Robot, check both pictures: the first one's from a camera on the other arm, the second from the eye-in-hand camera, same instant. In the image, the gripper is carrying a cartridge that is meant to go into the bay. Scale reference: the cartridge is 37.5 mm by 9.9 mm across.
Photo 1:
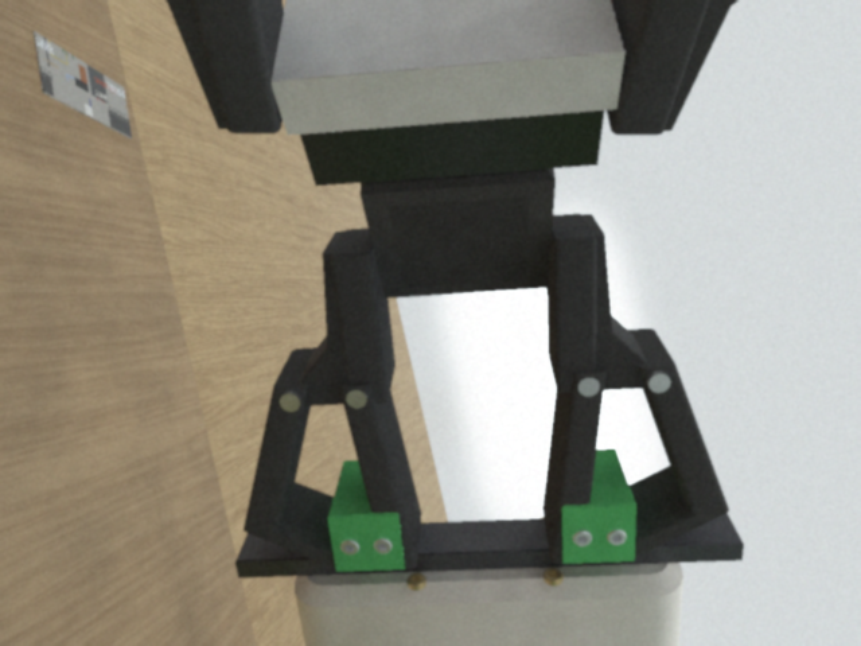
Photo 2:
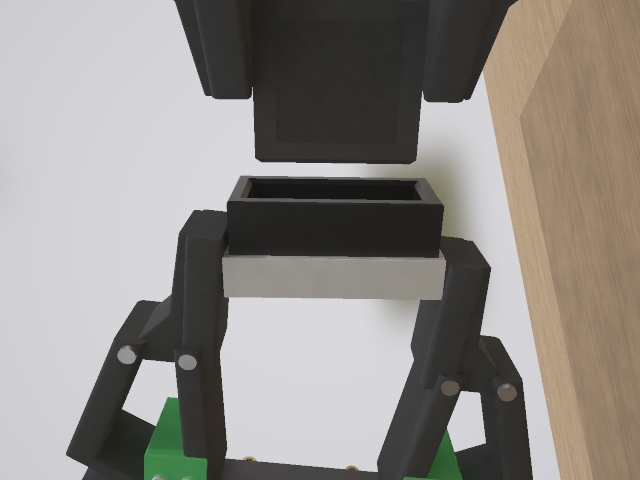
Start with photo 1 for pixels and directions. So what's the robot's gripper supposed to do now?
It's lined up and straight, so push it straight in.
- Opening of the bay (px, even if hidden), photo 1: (453,135)
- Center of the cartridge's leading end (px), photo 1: (455,164)
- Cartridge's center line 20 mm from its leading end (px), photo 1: (461,233)
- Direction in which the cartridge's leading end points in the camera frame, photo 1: [-0.09, -0.57, -0.82]
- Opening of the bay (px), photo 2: (334,188)
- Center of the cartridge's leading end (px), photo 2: (335,159)
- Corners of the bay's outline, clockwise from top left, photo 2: (252,179), (414,181), (424,199), (245,196)
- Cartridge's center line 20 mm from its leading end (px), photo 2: (337,73)
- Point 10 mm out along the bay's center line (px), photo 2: (335,148)
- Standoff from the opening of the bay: 7.4 mm
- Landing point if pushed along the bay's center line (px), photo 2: (334,188)
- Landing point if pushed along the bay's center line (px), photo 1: (453,135)
